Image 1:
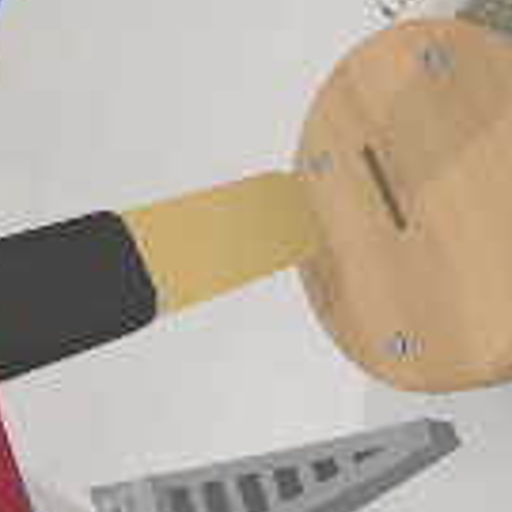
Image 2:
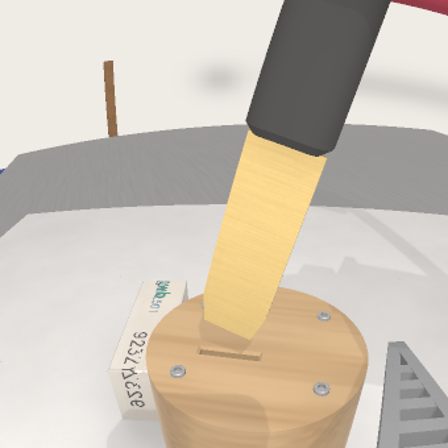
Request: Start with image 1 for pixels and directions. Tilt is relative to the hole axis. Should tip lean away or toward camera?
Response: toward

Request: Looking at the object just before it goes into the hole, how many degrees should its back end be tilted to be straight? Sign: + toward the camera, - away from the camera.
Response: -9°

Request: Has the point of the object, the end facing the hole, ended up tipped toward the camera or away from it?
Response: Away from it

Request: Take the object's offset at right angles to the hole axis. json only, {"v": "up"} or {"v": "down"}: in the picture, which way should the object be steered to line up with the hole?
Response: {"v": "up"}

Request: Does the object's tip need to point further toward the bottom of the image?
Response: Yes

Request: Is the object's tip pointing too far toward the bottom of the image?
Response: No

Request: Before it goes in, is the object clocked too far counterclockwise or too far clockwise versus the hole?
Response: clockwise

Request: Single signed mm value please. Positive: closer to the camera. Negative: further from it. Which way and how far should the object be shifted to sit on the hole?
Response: 4.5

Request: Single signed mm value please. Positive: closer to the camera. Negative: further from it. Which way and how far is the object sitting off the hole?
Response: -4.5
